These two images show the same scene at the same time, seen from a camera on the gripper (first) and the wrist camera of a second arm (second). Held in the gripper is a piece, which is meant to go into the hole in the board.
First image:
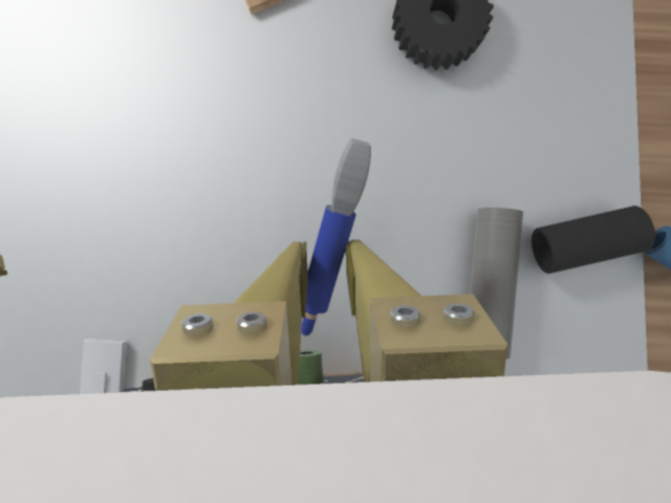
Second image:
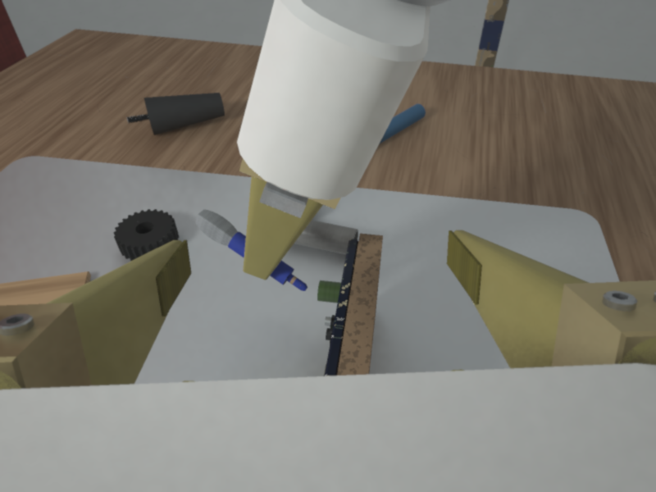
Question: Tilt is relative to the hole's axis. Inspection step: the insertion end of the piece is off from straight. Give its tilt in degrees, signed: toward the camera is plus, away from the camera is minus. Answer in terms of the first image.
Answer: -23°
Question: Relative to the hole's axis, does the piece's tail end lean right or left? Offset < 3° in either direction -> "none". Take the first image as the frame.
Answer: right
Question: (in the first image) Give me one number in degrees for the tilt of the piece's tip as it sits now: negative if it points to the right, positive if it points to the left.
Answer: +17°
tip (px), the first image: [305, 333]
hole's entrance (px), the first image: [306, 353]
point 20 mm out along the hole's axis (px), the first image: [303, 290]
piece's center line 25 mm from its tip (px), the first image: [325, 263]
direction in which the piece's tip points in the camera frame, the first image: [-0.26, 0.90, 0.34]
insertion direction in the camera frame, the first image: [0.06, 1.00, -0.01]
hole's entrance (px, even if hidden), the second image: [319, 290]
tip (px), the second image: [306, 289]
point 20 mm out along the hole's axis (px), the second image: [277, 285]
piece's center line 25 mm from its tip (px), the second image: [263, 259]
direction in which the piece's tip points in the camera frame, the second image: [0.83, 0.56, -0.08]
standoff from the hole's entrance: 6.1 mm
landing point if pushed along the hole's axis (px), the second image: [319, 290]
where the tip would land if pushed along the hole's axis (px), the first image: [306, 353]
